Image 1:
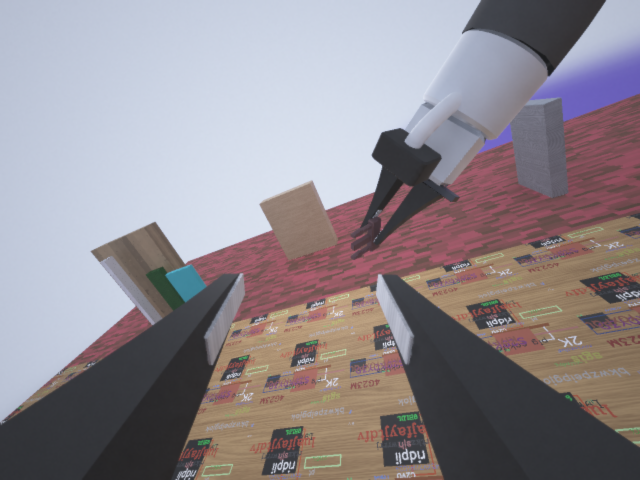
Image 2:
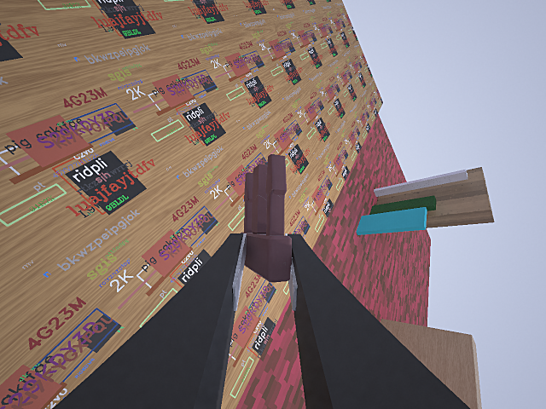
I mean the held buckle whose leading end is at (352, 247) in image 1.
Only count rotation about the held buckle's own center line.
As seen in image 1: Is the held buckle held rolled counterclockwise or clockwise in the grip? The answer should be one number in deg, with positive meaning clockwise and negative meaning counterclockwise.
-21
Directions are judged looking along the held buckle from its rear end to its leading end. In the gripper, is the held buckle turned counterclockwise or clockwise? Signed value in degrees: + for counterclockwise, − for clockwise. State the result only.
-21
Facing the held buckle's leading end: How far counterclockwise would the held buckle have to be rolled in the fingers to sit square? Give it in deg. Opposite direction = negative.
-21
